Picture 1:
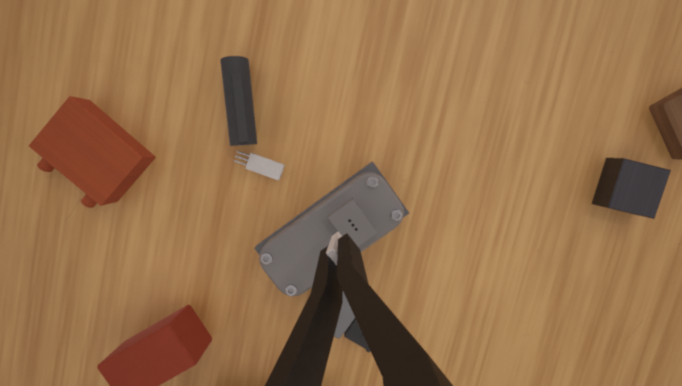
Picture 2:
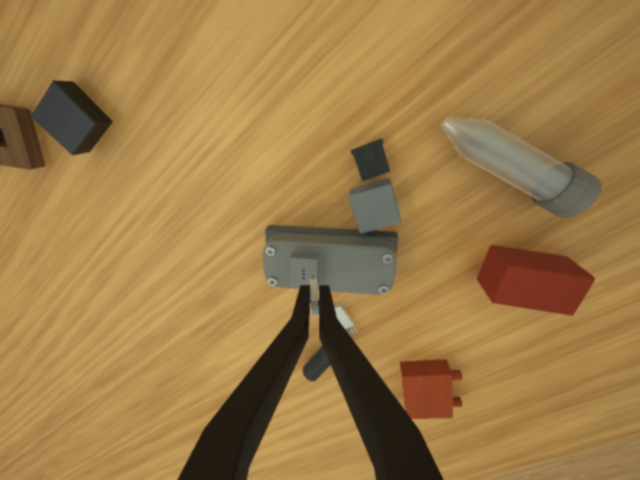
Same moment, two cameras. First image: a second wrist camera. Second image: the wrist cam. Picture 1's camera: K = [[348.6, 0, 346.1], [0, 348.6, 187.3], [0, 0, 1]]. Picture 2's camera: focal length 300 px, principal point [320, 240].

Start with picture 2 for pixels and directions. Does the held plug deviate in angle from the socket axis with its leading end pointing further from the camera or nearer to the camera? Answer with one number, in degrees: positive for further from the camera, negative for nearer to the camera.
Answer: 4
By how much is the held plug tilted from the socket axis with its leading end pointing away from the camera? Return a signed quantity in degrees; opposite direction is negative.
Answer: 4
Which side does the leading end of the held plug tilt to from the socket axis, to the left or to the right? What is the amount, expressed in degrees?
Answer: 9° left
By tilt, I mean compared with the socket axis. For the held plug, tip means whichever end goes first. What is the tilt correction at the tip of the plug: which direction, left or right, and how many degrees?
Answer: Right, 9°
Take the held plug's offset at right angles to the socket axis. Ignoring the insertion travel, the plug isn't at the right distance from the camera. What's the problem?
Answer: It's too close to the camera.
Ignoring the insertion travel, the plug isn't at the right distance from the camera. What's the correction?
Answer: Move it farther from the camera.
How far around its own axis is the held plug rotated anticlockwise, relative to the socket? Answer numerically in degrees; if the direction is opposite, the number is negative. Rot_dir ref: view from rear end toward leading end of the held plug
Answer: 3
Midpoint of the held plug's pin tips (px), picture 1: [343, 234]
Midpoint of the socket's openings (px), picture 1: [352, 225]
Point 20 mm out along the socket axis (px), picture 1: [354, 235]
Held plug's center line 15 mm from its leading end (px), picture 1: [339, 248]
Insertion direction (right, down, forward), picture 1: [-0.02, -0.11, 0.99]
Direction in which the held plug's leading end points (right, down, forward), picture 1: [0.09, -0.24, 0.97]
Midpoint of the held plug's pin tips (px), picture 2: [313, 279]
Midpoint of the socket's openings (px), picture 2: [303, 274]
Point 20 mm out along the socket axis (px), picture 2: [296, 296]
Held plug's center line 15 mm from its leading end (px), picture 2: [314, 295]
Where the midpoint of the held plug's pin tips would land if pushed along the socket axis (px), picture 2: [314, 275]
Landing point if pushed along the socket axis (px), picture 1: [342, 232]
